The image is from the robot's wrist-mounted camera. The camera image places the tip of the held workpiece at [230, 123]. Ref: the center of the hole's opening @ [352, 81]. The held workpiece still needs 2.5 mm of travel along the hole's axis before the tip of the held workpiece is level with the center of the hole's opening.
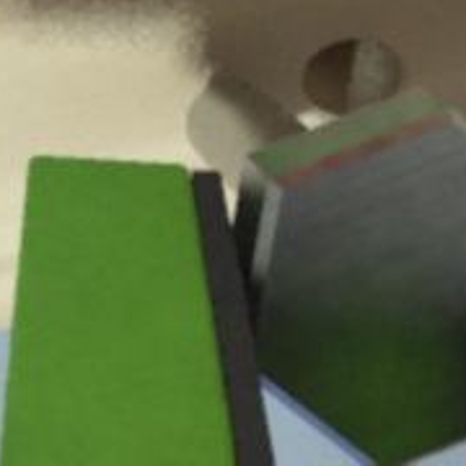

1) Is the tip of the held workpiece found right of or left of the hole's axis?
Left

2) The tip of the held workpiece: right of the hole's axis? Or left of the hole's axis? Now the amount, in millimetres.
Left, 7.8 mm

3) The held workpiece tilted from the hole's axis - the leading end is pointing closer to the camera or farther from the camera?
Farther

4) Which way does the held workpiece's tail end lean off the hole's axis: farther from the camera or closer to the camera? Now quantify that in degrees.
Closer, 21.1°

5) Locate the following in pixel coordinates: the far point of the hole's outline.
[361, 118]

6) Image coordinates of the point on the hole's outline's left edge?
[303, 91]

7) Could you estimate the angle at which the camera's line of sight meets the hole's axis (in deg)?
39.7°

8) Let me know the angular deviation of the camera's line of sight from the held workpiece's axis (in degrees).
22.4°

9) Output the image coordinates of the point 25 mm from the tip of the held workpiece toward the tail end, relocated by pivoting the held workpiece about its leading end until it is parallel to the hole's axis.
[296, 448]

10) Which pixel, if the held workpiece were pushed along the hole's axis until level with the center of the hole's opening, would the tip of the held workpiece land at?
[225, 98]
